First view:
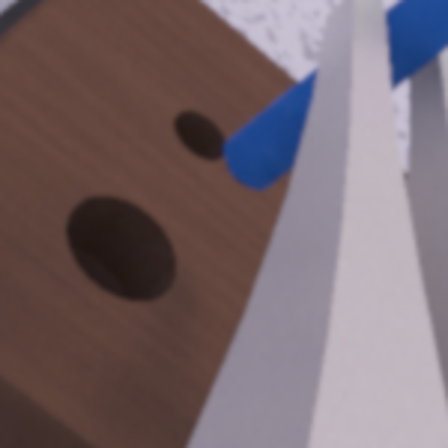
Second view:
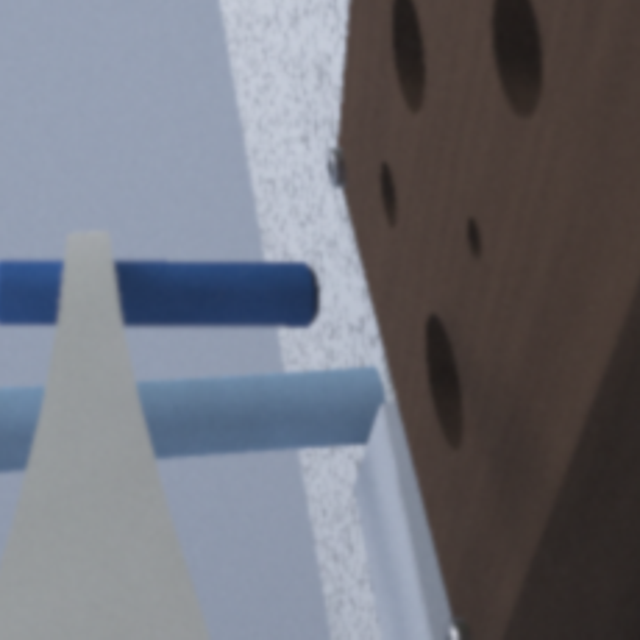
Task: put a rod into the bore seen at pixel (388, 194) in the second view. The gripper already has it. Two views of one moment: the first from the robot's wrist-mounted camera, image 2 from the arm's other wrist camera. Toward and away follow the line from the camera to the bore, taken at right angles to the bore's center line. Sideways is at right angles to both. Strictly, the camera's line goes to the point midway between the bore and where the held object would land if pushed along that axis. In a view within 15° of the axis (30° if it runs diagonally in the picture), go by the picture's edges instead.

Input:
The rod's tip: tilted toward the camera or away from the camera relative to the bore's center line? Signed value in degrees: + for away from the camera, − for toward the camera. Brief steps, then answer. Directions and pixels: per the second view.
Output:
If it were straight, the rod would be seen about 82° from end-on
It's seen about 78° from end-on
Its rear end leans 82 - 78 = 4° toward the camera, so its tip points away from the camera
Final answer: 4
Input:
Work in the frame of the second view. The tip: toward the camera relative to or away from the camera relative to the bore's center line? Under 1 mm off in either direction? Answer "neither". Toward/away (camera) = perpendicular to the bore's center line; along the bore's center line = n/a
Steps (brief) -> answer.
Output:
The second view: tip at [315, 294], bore at [388, 194]
The first view: tip at [242, 168], bore at [200, 135]
Let g be the gap along the axis, d the offset away from the second view's camera, and s the offset downward in the second view
s ≈ 11.3 mm
In the second view it looks 9.7 mm out along the axis: 0.98 g + 0.2 d - 0.01 s = 9.7
In the first view it looks 6.3 mm across the axis (right is positive): -0.86 d - 0.51 s = 6.3
Solving: g = 12.9 mm, d = -14.0 mm
Final answer: toward
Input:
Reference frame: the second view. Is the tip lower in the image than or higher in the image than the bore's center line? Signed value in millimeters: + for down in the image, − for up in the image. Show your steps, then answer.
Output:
Tip at [315, 294], bore at [388, 194]
Gap along the axis ≈ 12.9 mm
Pushed straight in, it lands at [426, 286]
Its miss has a component of 94.6 px down in the image
Scale that way ≈ 8.38 px/mm
Offset = 94.6 / 8.38 = 11.3 mm
Final answer: 11.3
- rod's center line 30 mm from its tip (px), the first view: [425, 22]
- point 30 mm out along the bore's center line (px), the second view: [158, 212]
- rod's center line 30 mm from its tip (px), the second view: [58, 292]
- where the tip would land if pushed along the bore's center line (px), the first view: [182, 228]
